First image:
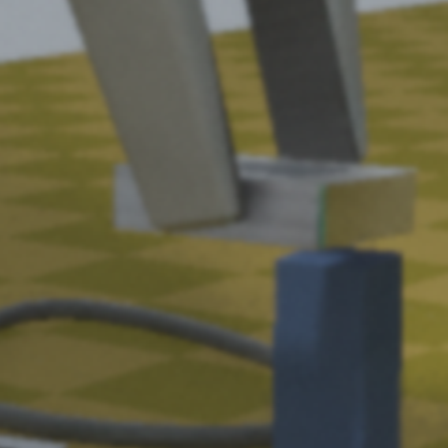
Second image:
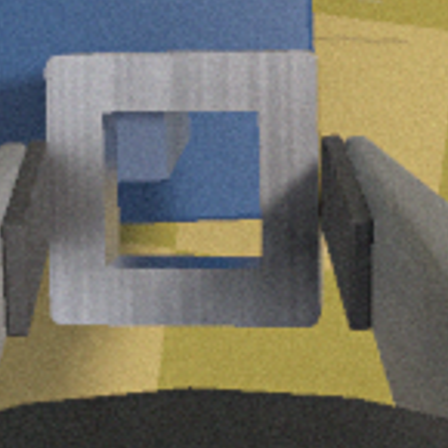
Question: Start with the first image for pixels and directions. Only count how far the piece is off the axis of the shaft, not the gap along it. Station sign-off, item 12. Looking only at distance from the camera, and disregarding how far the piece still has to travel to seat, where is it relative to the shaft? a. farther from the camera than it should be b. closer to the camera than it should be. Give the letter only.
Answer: b

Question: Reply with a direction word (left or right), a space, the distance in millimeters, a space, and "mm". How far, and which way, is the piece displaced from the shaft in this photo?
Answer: left 10.5 mm

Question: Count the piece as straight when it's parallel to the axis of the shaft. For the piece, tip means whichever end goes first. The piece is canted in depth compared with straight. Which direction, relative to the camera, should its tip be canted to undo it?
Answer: Away from the camera

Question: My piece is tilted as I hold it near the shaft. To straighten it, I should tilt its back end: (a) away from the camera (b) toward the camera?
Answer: b

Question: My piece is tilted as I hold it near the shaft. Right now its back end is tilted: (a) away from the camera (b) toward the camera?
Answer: a

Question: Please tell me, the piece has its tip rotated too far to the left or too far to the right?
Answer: Too far to the left.

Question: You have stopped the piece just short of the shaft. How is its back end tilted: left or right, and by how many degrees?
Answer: Right, 2.1°

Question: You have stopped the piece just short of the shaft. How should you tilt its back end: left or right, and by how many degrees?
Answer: Left, 2.1°
